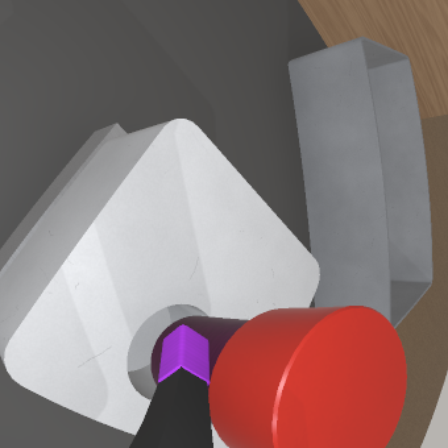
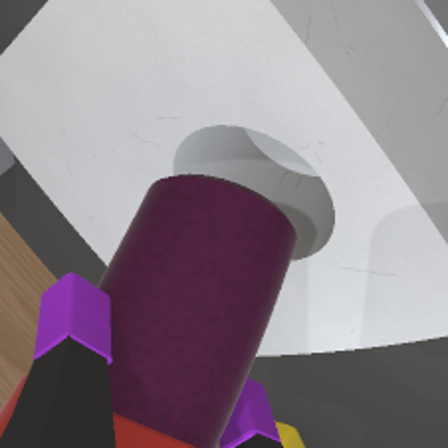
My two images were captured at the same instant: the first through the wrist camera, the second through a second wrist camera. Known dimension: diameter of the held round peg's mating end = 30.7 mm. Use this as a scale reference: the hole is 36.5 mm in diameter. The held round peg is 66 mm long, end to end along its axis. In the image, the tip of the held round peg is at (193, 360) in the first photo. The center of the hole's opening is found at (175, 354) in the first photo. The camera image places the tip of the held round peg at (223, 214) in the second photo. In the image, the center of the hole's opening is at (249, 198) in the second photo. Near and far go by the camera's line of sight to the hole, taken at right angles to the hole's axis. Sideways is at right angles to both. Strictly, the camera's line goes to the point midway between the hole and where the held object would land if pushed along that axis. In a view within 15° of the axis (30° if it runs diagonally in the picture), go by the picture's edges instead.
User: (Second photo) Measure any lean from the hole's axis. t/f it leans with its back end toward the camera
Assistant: false

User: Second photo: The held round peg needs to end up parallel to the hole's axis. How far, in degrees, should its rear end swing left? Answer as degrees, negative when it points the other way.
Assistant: 12.9

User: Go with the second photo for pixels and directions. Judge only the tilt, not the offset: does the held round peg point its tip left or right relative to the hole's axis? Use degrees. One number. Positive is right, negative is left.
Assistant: -12.9

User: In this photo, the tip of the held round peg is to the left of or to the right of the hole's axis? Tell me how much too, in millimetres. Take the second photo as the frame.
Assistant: Left, 2.5 mm

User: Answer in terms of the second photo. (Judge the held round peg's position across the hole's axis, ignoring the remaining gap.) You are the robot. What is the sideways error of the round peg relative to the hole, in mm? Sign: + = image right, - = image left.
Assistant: -2.5 mm
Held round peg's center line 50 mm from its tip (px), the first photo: (297, 389)
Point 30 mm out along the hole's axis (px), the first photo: (238, 385)
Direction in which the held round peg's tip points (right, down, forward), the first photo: [-0.47, 0.37, 0.80]
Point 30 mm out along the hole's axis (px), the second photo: (167, 308)
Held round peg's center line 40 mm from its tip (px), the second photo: (135, 403)
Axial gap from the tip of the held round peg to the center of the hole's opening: 6.7 mm
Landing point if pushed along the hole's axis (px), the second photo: (239, 192)
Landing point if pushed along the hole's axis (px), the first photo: (181, 354)

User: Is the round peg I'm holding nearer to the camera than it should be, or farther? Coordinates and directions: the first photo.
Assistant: It's farther than it should be.

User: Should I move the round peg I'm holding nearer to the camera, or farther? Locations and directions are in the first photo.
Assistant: I should move it nearer.
